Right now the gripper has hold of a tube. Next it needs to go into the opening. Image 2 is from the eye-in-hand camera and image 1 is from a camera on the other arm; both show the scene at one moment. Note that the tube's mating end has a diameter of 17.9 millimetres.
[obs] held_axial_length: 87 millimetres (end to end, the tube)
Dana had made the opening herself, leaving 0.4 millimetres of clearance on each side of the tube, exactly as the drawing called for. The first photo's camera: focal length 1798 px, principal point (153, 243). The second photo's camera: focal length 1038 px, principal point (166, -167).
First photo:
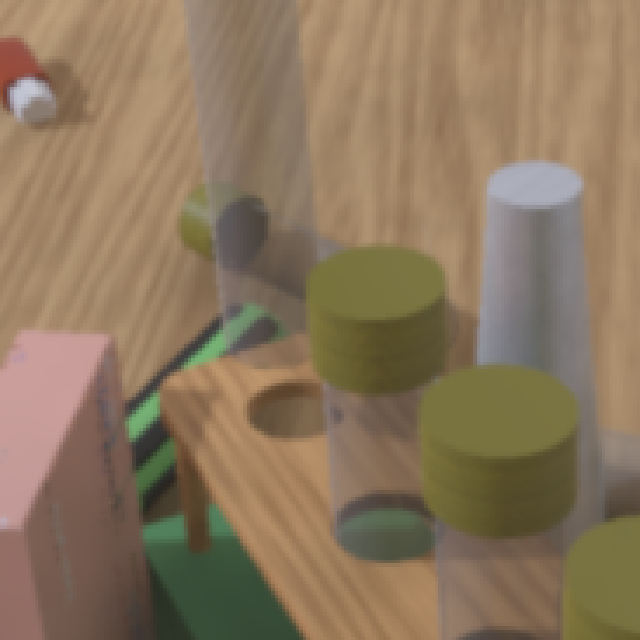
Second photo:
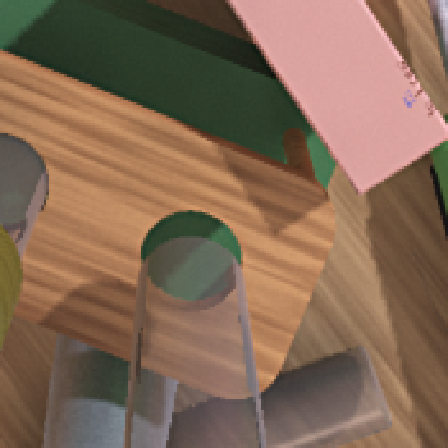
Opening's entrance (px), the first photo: (295, 409)
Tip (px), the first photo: (275, 344)
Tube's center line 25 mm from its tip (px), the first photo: (263, 221)
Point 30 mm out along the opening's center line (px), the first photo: (284, 270)
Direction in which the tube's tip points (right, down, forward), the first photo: [0.12, 0.87, 0.48]
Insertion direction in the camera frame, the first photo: [0.10, 0.86, 0.50]
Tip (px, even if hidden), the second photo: (190, 286)
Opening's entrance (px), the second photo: (190, 260)
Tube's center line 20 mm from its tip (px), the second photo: (192, 354)
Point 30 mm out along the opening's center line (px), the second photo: (187, 353)
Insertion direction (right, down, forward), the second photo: [0.04, -0.05, 1.00]
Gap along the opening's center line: 16.0 mm
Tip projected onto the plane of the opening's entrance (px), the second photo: (192, 242)
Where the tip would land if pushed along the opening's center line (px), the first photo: (282, 417)
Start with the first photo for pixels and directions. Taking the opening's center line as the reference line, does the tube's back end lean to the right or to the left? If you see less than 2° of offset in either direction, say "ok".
ok
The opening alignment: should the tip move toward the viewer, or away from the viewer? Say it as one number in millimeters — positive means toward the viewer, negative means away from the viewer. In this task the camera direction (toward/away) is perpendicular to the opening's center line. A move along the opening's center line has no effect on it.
-2.1
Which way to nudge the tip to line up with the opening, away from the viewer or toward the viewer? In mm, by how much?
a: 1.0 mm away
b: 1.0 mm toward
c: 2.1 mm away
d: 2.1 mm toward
c
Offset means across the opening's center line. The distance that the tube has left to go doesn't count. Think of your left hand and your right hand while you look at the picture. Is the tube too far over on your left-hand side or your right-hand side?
It's too far over on the left-hand side.
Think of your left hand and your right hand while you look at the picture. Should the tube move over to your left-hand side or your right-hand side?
It should move over to the right-hand side.
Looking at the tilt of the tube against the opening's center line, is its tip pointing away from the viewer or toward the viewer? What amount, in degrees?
Toward, 1°
